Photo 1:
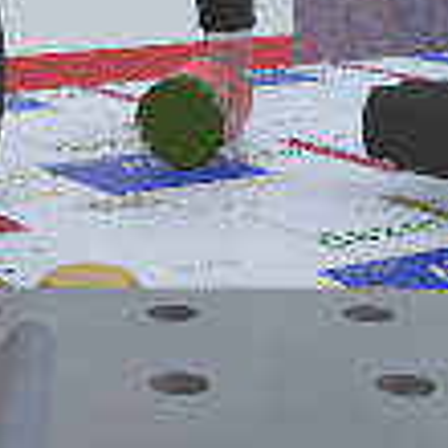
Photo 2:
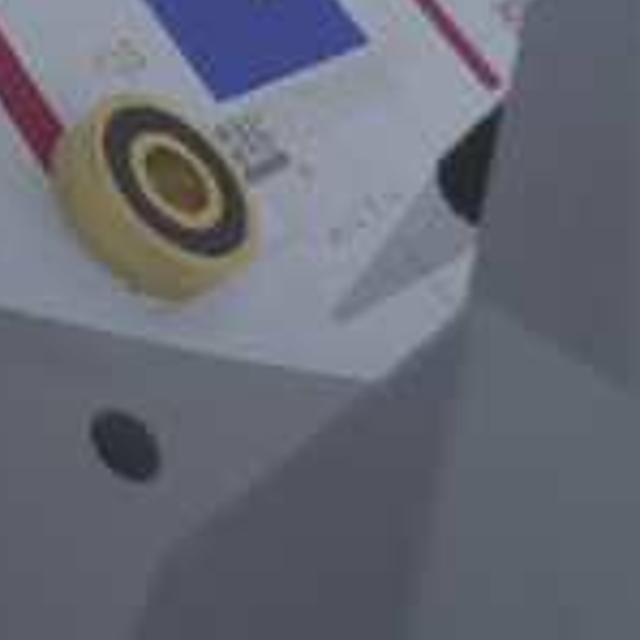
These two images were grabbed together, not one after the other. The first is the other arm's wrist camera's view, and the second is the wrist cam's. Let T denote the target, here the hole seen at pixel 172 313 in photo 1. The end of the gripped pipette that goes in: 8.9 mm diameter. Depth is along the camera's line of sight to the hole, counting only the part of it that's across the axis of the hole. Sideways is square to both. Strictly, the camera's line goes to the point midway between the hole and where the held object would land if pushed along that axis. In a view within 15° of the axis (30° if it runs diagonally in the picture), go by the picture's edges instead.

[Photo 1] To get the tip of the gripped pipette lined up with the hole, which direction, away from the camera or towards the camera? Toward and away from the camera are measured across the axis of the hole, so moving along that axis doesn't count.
towards
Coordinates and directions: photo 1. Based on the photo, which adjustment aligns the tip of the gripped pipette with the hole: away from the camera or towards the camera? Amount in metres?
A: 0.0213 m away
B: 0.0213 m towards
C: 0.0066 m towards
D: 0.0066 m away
C
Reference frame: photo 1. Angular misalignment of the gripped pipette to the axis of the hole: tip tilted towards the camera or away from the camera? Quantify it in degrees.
towards, 3 degrees
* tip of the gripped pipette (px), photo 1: (237, 158)
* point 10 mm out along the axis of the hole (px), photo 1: (172, 255)
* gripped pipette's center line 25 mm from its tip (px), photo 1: (226, 17)
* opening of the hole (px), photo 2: (126, 445)
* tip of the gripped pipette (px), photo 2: (339, 316)
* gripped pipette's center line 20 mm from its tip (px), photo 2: (453, 214)
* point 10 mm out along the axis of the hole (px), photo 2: (181, 410)
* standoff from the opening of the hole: 0.0256 m
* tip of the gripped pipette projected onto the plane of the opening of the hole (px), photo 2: (194, 413)
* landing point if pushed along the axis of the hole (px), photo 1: (236, 302)
